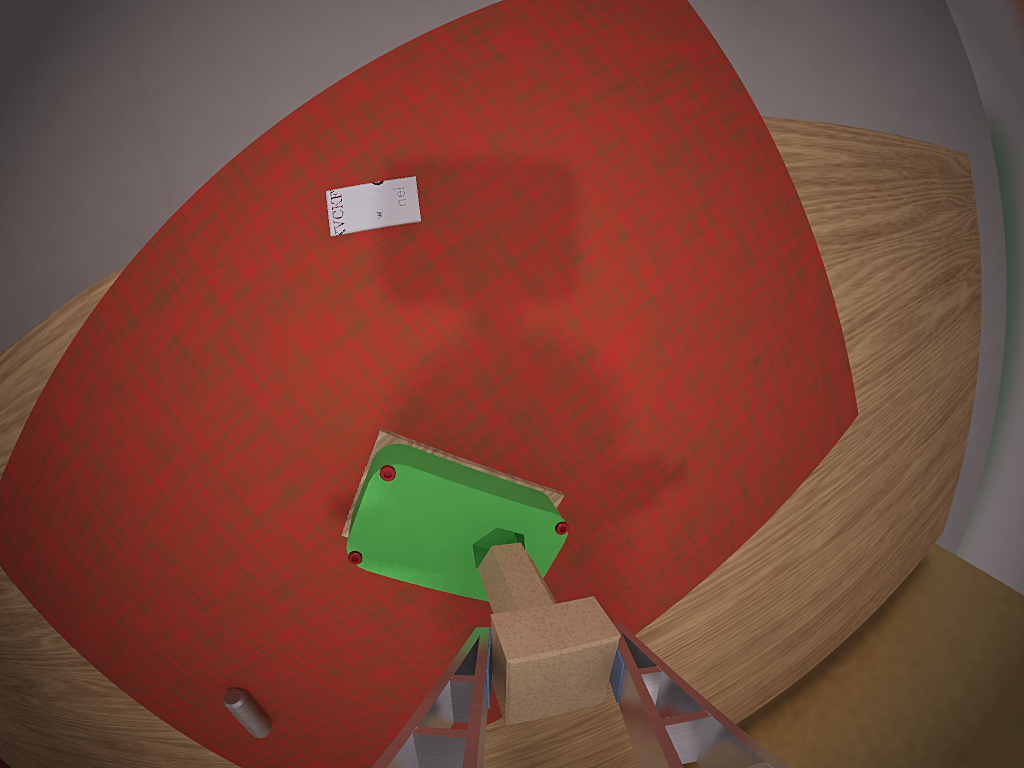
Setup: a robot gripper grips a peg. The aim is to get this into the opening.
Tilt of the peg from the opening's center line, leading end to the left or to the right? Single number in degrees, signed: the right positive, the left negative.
-1
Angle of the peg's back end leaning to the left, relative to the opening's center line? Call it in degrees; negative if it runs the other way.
-1
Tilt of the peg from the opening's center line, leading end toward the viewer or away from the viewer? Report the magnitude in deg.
Away, 2°
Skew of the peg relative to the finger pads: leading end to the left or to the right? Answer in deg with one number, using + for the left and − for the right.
15
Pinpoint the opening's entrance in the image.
(499, 551)
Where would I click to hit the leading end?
(505, 563)
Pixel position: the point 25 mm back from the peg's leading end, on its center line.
(521, 598)
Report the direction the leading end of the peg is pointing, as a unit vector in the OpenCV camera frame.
[-0.25, -0.19, 0.95]
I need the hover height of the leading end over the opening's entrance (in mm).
8.3 mm
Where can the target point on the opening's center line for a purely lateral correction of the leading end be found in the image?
(503, 562)
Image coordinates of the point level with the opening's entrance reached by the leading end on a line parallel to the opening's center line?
(501, 552)
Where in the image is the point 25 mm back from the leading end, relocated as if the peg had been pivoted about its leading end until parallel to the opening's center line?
(520, 600)
